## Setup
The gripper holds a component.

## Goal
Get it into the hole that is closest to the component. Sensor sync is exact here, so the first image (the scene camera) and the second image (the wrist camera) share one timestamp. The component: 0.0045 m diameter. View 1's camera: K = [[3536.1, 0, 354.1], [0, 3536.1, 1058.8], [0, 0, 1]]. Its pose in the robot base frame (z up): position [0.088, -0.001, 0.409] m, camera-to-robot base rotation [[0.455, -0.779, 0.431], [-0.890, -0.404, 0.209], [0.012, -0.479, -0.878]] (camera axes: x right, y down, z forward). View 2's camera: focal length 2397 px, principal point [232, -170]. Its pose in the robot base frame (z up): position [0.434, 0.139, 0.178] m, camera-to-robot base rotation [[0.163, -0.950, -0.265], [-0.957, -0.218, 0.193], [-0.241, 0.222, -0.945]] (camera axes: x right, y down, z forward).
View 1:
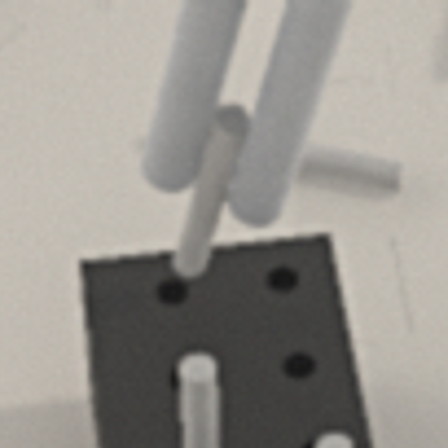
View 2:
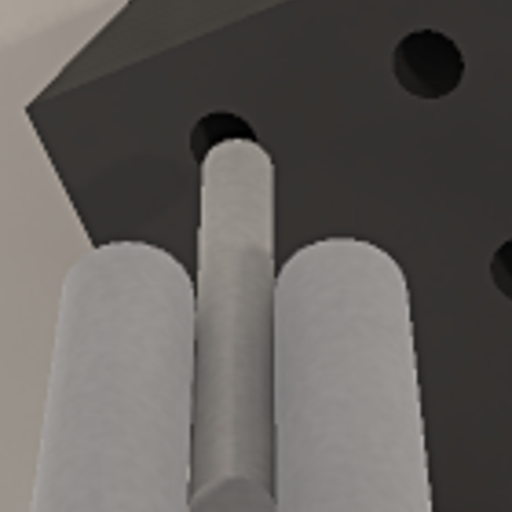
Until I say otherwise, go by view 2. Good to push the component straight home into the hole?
Not yet. Swing the component's rear end 13 deg left and 7 deg up in the image, pivoting on its tip. Shift the component 2.5 mm left and 0.7 mm down in the image. Then guide it straight in.
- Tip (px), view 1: [189, 261]
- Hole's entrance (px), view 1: [172, 292]
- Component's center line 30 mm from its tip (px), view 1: [224, 143]
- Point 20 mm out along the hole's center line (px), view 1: [167, 191]
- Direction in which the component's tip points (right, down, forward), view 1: [-0.19, 0.30, 0.94]
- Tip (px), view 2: [237, 170]
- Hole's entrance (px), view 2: [224, 144]
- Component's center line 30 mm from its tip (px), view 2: [233, 442]
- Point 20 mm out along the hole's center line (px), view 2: [142, 260]
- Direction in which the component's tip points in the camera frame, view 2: [0.01, -0.35, 0.94]
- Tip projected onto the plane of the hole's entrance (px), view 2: [259, 137]
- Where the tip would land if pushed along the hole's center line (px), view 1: [190, 292]
